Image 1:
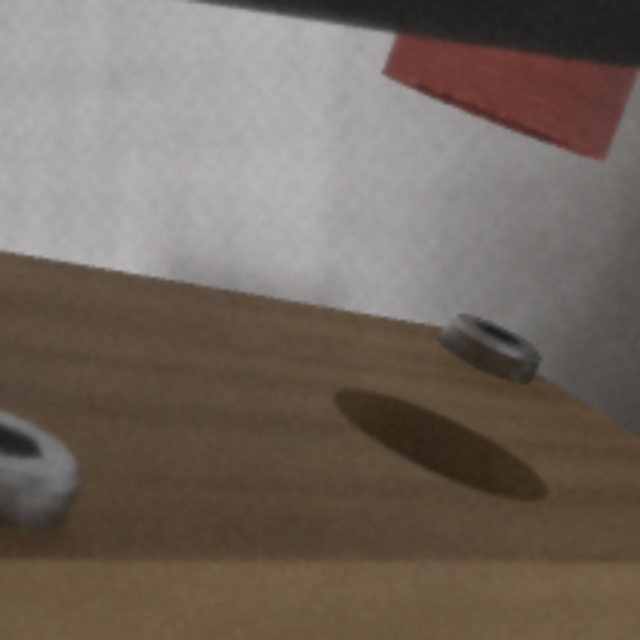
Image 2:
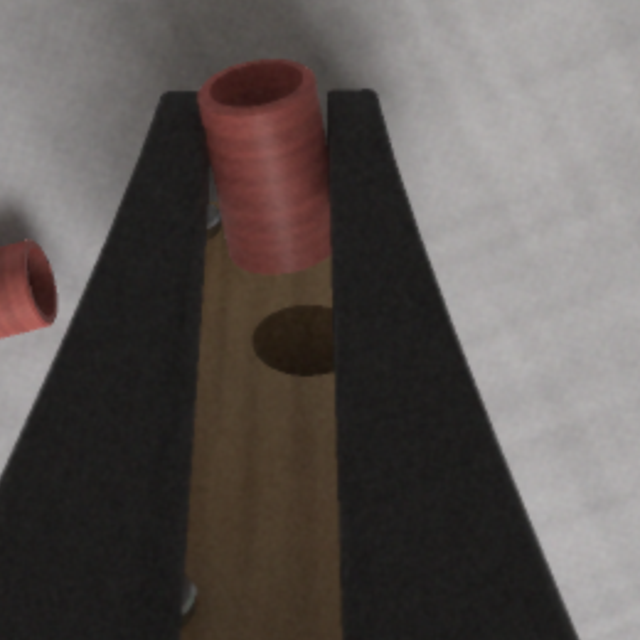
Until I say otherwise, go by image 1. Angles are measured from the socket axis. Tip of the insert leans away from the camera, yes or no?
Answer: No

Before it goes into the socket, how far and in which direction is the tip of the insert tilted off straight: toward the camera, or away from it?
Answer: 7.7° toward the camera

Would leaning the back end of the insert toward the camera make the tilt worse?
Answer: No

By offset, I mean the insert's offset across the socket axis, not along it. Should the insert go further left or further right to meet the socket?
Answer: right

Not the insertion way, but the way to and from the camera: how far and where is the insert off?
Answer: 3.0 mm too close to the camera

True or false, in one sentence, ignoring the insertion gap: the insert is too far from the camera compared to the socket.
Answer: False, it is not too far from the camera.

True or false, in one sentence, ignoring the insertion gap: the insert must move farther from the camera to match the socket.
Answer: True, it must move farther from the camera.

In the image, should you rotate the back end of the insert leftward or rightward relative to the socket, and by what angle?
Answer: Rightward, 4.4°
